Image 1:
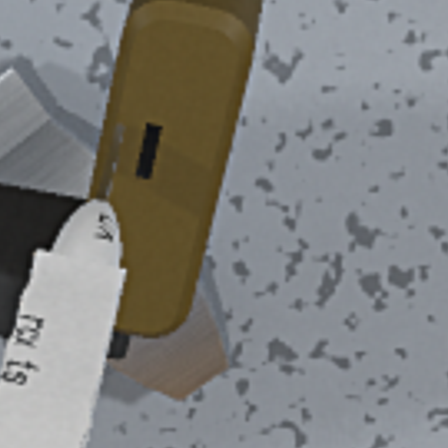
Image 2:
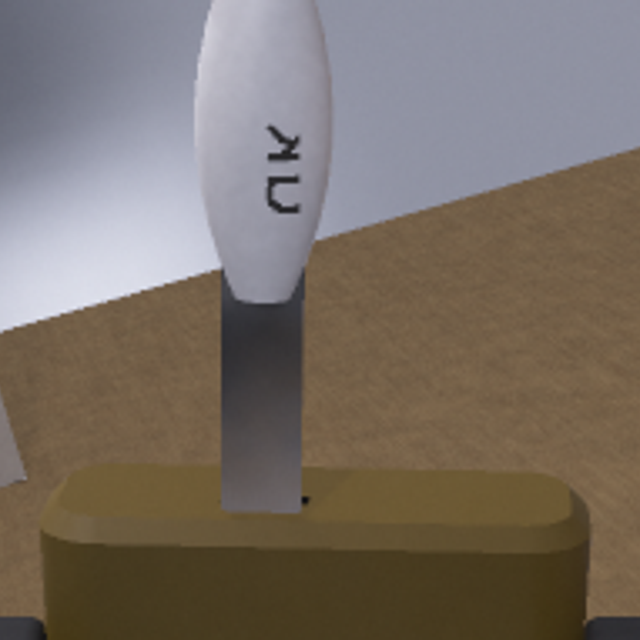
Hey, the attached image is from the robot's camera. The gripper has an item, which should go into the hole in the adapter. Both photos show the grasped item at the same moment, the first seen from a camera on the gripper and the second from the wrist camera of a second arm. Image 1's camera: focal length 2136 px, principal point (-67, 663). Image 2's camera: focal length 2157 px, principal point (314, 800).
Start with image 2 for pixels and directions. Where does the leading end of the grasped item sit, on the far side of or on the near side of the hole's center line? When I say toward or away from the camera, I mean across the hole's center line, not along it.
near side

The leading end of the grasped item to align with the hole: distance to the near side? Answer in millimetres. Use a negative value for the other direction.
-3.1

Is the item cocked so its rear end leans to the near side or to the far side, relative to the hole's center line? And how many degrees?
0 deg
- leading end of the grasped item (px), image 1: (116, 147)
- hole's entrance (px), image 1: (148, 151)
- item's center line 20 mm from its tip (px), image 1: (87, 251)
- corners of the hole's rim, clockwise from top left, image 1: (146, 122), (162, 126), (150, 179), (134, 176)
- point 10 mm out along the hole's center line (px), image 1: (136, 200)
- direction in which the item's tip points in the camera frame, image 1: [0.19, -0.64, 0.75]
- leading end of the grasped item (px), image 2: (261, 509)
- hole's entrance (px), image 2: (265, 500)
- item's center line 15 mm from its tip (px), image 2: (263, 270)
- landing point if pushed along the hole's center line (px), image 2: (261, 517)
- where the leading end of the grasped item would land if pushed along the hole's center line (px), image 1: (116, 144)
